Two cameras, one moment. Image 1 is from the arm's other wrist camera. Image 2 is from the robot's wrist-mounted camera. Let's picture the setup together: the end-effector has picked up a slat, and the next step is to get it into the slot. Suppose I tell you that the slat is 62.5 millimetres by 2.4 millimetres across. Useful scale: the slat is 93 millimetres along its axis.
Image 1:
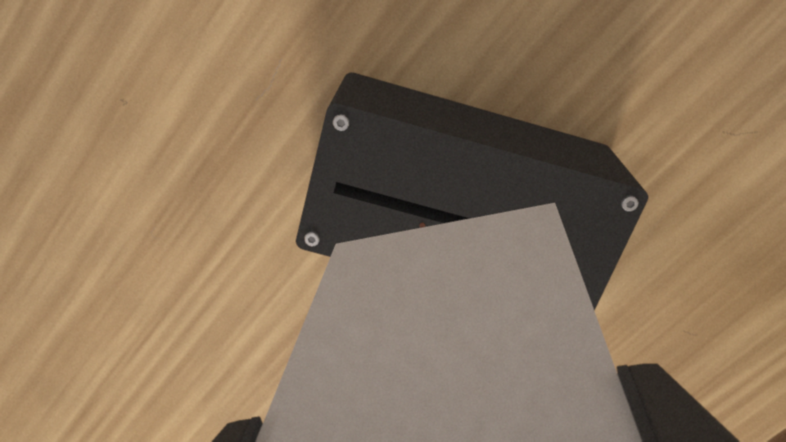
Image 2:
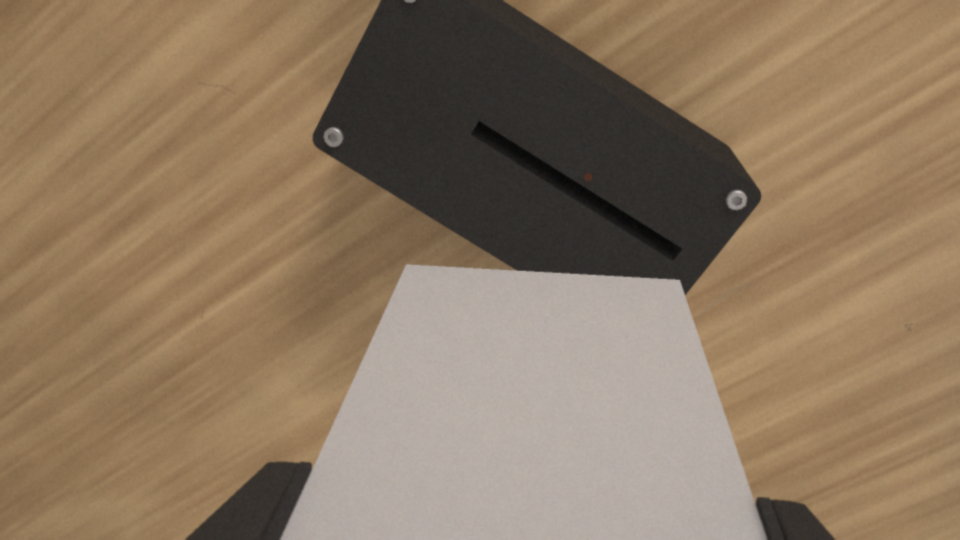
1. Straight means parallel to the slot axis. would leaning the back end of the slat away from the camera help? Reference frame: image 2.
no
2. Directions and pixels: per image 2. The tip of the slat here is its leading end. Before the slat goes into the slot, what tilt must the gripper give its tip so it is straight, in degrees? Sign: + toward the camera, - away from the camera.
-2°
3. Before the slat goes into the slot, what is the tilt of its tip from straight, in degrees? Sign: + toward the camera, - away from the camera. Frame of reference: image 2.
+2°
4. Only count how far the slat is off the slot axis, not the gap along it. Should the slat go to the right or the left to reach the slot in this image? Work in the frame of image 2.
The right
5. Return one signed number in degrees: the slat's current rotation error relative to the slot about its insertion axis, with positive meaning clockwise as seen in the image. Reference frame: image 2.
-29
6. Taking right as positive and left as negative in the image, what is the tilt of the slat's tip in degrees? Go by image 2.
-2°
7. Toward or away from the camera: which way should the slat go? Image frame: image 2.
Toward the camera
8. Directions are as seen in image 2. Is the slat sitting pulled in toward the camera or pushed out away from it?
Pushed out away from the camera, 10.5 mm.
